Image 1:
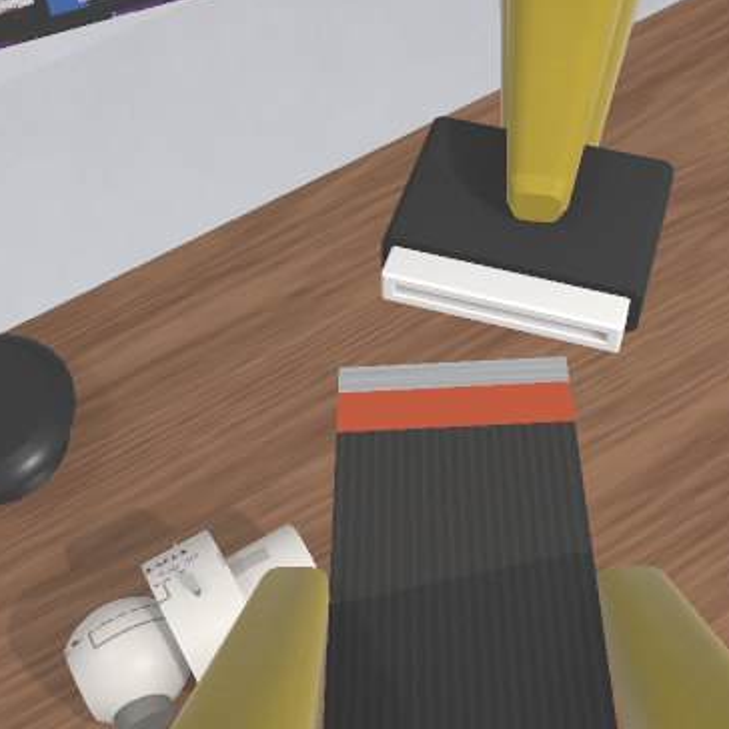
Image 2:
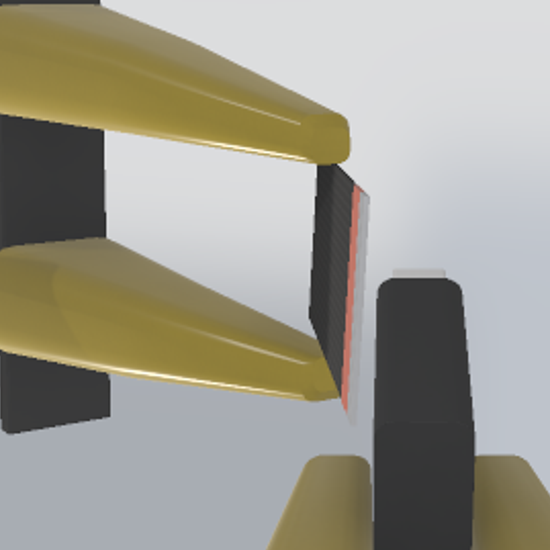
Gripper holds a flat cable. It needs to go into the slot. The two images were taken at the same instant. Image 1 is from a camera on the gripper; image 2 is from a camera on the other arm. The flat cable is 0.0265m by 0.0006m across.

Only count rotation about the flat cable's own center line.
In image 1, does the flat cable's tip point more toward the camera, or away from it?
Away

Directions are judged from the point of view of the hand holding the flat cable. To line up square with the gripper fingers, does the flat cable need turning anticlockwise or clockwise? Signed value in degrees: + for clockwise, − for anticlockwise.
3.8

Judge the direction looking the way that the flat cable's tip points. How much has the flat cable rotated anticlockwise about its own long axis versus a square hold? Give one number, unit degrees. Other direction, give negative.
3.8

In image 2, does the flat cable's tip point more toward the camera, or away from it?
Toward

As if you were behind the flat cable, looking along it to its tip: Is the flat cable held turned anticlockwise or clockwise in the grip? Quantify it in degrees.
Anticlockwise, 3.8°

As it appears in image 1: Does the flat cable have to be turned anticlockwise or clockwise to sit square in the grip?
Clockwise
